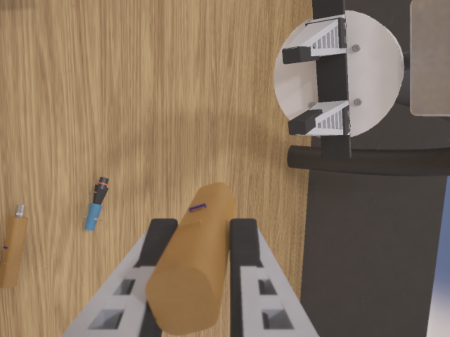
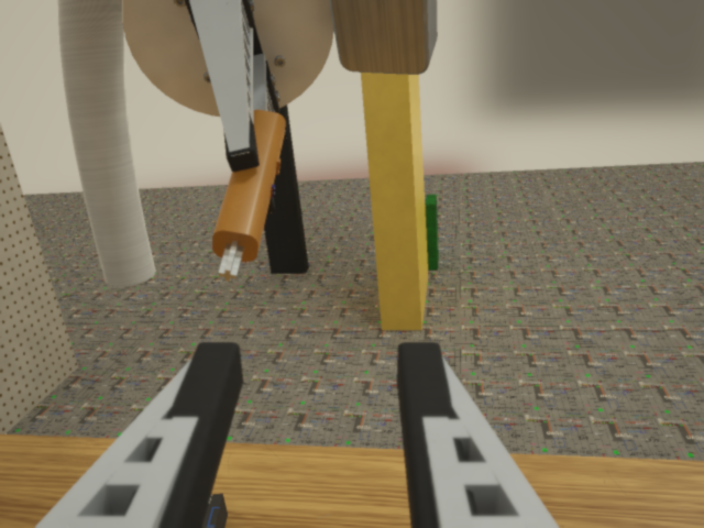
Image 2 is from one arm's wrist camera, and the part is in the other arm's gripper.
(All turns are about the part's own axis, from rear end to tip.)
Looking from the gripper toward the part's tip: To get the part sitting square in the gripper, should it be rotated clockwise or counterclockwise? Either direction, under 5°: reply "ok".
clockwise

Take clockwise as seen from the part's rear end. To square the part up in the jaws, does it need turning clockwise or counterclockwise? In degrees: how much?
18.1° clockwise
